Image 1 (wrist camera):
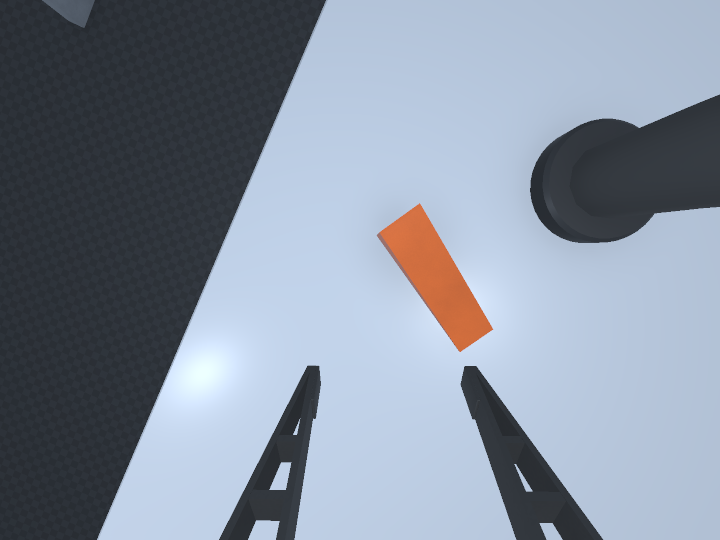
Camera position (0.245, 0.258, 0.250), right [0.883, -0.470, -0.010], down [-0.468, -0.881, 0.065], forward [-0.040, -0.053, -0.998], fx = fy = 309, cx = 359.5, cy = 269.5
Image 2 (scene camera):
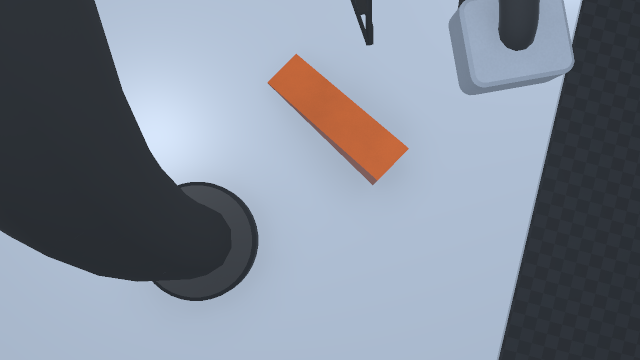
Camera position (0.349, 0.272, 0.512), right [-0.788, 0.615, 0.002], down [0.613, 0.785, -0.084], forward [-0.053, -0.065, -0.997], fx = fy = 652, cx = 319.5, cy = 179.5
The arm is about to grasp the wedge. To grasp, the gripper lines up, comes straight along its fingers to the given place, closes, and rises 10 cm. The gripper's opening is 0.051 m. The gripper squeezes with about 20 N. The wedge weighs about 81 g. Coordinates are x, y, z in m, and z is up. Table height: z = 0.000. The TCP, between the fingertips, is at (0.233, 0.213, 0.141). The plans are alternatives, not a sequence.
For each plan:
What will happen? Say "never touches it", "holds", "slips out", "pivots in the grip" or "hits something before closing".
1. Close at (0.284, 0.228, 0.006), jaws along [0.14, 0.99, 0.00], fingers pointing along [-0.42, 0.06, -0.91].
hits something before closing
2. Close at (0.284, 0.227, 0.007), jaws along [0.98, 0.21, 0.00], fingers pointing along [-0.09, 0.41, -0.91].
holds
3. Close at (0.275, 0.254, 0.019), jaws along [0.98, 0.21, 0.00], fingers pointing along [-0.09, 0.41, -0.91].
holds
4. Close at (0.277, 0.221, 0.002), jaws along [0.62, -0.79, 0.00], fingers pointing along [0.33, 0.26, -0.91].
hits something before closing
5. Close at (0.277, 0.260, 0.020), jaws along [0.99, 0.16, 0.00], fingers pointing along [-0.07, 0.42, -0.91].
holds
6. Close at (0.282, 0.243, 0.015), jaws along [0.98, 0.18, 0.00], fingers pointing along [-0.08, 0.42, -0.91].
holds
